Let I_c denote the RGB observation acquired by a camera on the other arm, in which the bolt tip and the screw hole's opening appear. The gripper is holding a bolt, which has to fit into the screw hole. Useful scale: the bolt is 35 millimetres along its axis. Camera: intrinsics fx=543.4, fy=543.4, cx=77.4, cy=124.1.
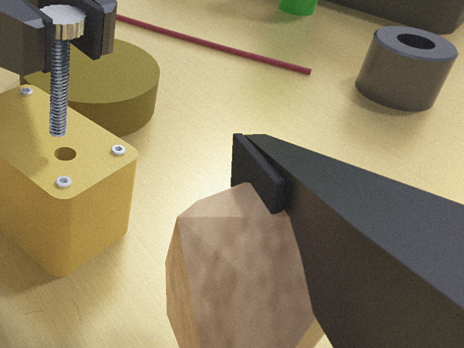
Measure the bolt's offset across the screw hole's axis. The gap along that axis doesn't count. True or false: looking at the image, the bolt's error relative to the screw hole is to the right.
False

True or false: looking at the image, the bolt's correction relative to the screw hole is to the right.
True

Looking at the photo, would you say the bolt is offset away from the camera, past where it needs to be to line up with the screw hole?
No

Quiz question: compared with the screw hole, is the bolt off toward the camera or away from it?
Toward it

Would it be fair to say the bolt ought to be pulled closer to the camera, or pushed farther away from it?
pushed
